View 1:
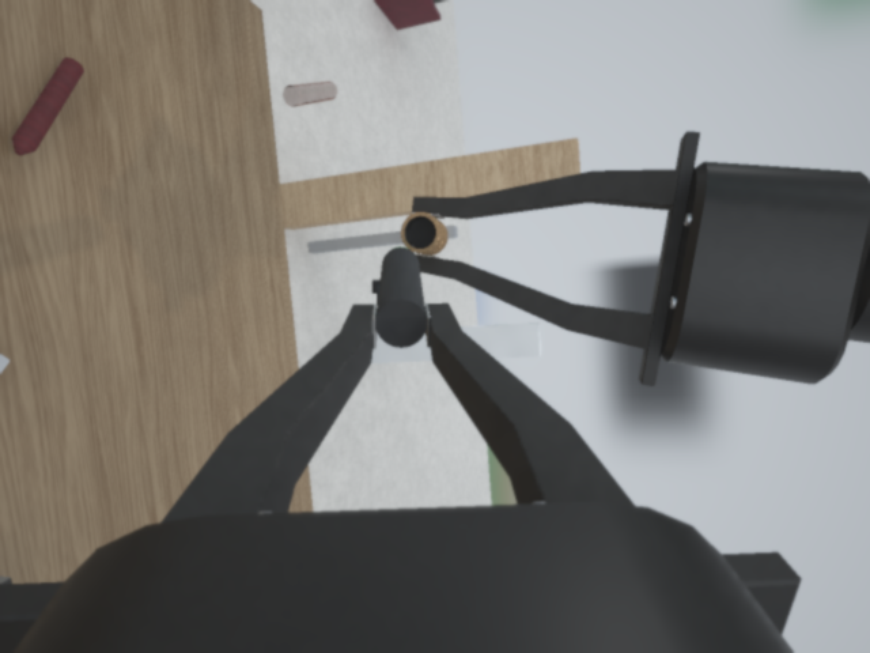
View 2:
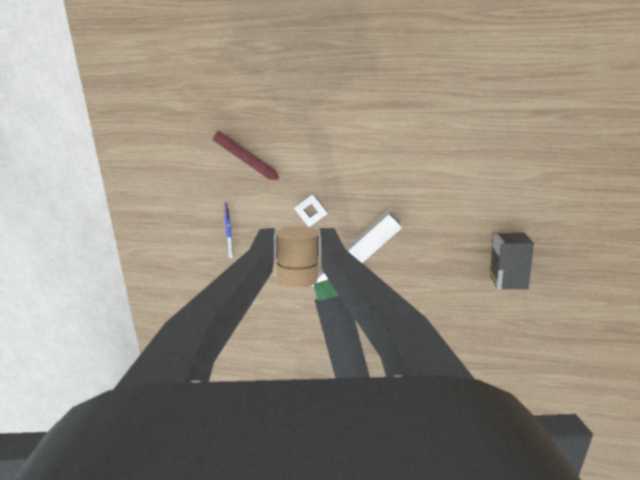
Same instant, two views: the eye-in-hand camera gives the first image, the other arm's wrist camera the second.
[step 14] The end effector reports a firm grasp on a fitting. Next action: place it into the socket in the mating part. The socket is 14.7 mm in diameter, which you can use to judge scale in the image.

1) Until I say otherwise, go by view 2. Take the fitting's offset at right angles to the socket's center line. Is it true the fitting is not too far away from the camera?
No
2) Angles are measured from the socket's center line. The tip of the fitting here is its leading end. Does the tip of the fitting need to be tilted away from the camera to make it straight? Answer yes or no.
no
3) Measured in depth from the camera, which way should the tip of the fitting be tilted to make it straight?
Toward the camera
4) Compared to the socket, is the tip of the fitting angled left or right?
Left.
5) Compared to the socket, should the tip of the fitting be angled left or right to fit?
Right.
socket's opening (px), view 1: (420, 232)
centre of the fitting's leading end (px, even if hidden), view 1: (400, 261)
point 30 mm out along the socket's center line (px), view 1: (404, 225)
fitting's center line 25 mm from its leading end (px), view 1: (400, 276)
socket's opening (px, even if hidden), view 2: (297, 280)
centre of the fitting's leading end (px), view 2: (326, 280)
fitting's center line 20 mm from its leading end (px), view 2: (337, 320)
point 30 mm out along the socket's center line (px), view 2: (297, 337)
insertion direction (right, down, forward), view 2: [0.01, -0.96, -0.29]
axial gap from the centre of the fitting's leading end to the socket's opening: 3 mm
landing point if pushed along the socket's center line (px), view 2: (326, 274)
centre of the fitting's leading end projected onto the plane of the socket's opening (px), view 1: (402, 261)
